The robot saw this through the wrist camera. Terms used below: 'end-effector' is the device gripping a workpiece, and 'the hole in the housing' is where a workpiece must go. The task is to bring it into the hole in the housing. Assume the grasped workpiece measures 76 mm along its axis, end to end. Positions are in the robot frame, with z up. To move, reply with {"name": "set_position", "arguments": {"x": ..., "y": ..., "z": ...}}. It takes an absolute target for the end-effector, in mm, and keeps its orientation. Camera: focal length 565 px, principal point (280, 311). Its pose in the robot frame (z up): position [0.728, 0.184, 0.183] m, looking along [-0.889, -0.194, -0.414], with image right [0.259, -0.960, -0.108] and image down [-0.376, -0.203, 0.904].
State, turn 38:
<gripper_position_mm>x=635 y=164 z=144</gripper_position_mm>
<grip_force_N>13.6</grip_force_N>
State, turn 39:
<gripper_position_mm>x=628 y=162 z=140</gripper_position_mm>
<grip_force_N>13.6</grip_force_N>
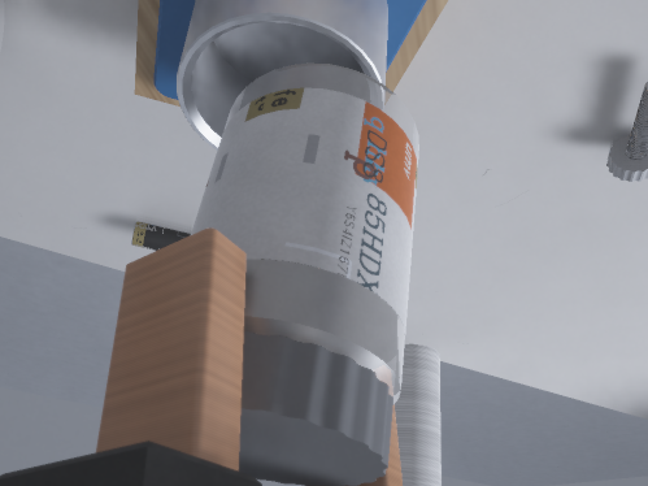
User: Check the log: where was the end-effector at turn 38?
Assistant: x=635 y=164 z=144
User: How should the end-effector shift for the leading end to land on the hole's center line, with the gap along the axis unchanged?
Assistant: {"name": "set_position", "arguments": {"x": 618, "y": 172, "z": 140}}
